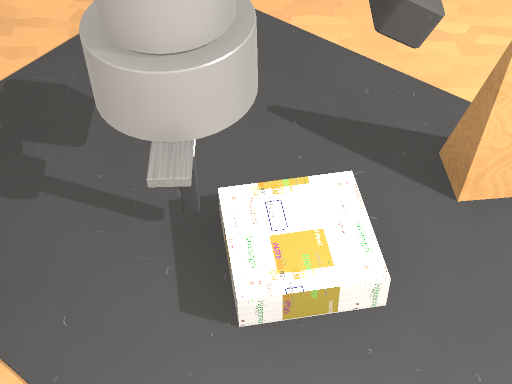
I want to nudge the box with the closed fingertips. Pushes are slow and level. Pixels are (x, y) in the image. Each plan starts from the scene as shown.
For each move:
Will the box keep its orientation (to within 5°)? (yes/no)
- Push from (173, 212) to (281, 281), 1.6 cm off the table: no
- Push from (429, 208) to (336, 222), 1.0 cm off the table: no
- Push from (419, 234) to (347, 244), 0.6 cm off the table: yes
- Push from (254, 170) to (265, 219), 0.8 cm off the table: no
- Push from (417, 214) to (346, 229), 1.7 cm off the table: yes
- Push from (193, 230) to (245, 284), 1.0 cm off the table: no
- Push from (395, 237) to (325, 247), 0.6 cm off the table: yes
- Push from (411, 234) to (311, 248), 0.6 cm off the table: yes
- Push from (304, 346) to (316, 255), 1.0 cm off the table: no
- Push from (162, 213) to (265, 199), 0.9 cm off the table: no
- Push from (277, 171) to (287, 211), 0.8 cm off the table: yes
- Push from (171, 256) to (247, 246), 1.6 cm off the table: yes
